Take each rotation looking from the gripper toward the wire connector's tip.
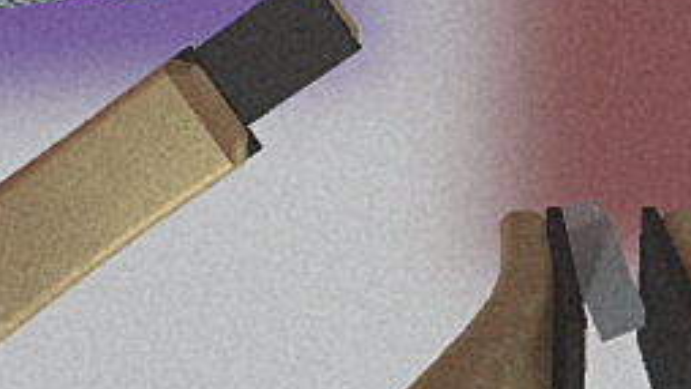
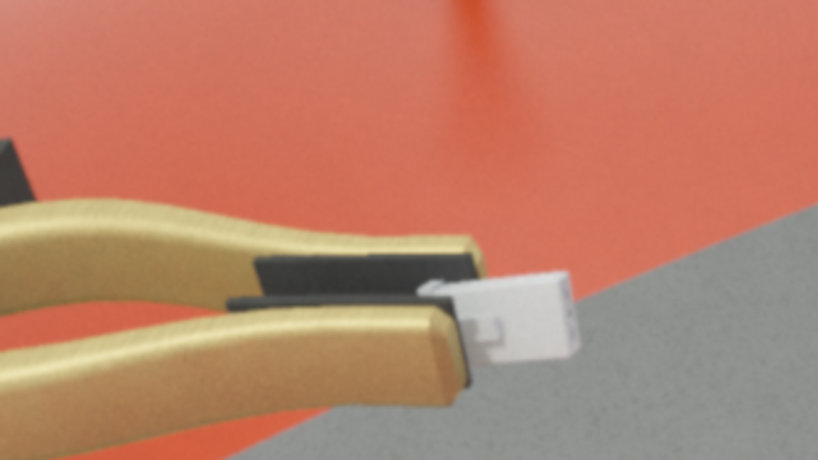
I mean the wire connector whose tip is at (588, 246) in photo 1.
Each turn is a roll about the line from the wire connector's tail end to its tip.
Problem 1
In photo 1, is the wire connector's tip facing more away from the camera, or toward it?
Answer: away
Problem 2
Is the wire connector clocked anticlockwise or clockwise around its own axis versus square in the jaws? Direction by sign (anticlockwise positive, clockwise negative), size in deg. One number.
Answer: 23
